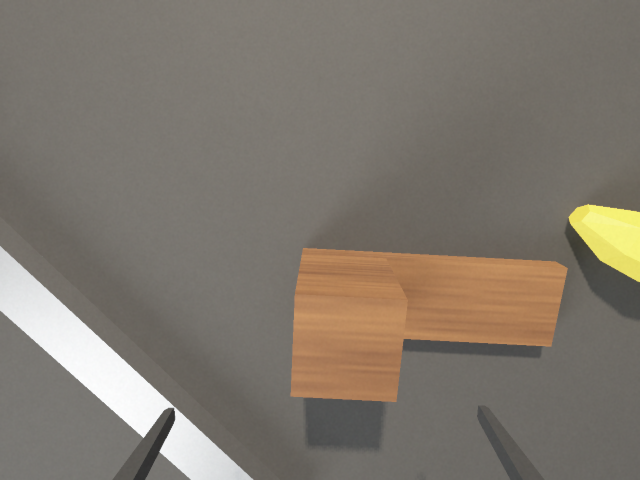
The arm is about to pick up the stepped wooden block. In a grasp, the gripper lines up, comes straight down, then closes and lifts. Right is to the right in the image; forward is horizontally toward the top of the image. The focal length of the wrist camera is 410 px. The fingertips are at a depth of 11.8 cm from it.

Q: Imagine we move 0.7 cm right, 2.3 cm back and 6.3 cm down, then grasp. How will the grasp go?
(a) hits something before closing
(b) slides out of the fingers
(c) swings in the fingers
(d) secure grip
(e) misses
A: e
